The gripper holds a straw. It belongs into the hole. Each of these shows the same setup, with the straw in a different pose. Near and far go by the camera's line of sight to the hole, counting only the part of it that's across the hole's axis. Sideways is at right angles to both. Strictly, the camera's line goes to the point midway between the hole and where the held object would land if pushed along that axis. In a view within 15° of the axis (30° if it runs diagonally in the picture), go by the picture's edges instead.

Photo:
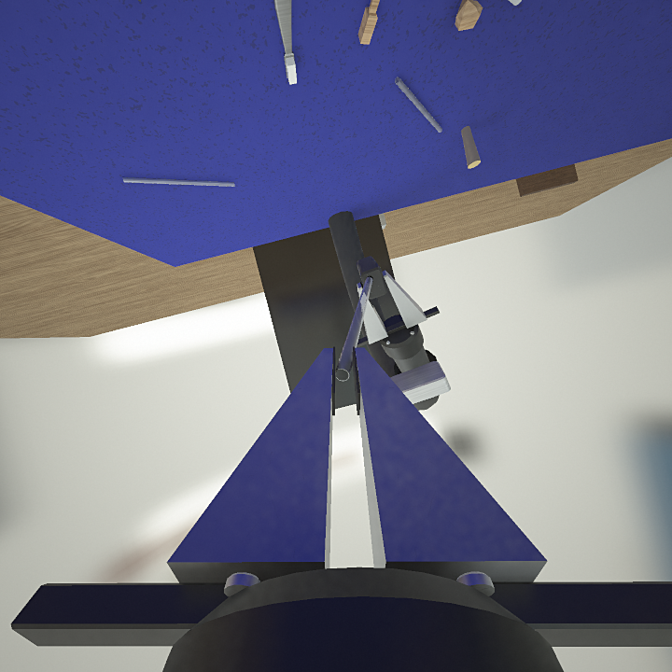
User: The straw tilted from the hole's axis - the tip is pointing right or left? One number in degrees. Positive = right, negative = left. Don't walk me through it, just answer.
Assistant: 10
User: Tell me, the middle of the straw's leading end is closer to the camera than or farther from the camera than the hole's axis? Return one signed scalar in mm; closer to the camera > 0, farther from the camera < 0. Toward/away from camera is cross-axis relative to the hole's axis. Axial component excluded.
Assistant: 1.2
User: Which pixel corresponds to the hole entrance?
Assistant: [369, 279]
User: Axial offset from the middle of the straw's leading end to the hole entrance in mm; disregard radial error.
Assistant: Can't tell exactly from this far: about 0 to 21 mm. A closer look would settle it.

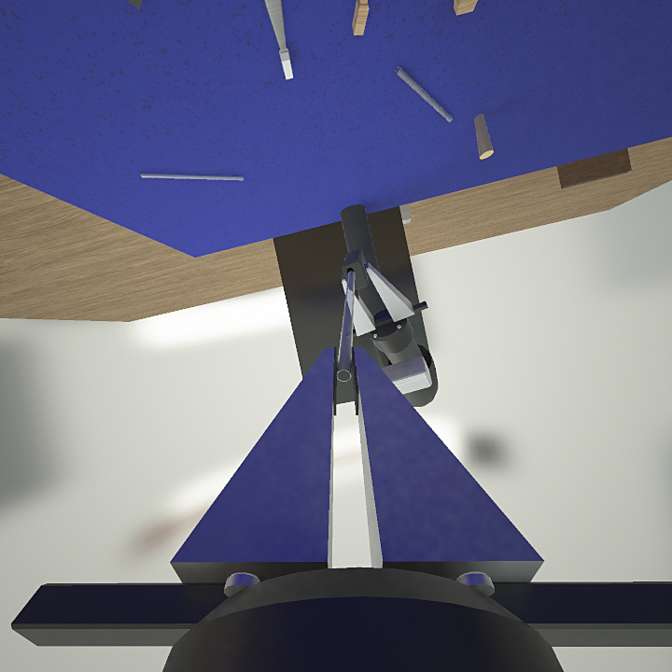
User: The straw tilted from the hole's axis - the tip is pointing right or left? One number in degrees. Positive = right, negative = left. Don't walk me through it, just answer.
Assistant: -2
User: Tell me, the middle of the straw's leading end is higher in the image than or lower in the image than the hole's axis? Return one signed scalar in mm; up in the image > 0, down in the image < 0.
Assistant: 0.3
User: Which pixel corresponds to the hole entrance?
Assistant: [350, 271]
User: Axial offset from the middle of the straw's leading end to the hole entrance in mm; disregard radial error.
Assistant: Can't tell exactly when looking along the axis: about 0 to 28 mm. A look from the side would settle it.

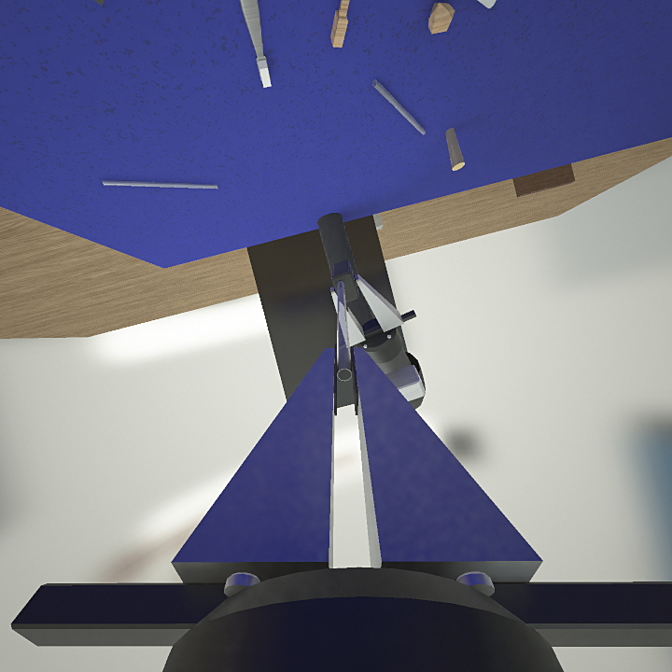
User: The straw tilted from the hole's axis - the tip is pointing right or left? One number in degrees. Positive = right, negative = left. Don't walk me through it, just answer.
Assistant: 0
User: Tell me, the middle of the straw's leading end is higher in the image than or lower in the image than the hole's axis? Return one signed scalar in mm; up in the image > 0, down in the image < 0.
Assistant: 0.0
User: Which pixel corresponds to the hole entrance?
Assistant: [340, 283]
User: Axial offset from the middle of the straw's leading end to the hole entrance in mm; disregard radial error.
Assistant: Can't tell exactly when looking along the axis: about 0 to 14 mm. A look from the side would settle it.

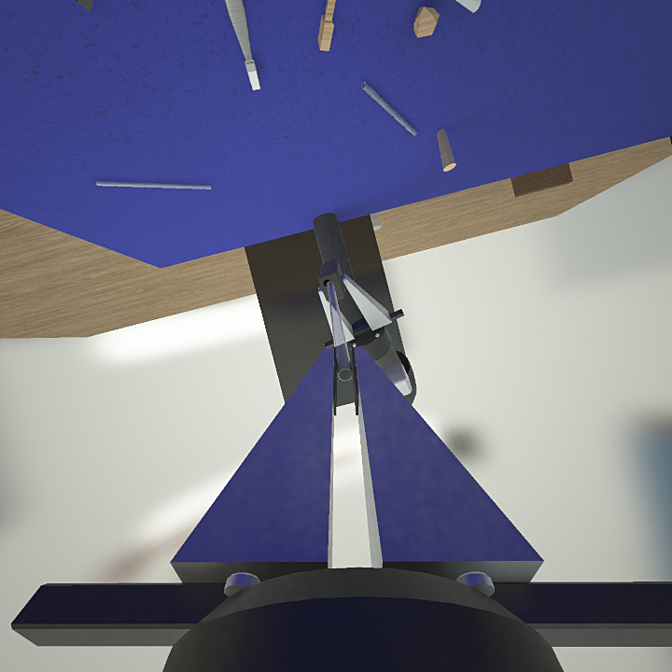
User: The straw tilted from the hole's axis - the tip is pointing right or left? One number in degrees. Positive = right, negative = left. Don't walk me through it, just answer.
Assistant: -4
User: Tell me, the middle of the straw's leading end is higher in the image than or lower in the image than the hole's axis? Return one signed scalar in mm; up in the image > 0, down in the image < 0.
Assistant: 0.2
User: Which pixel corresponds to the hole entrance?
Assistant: [327, 283]
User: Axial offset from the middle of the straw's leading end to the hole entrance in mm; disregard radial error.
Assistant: Can't tell exactly when looking along the axis: about 0 to 20 mm. A look from the side would settle it.
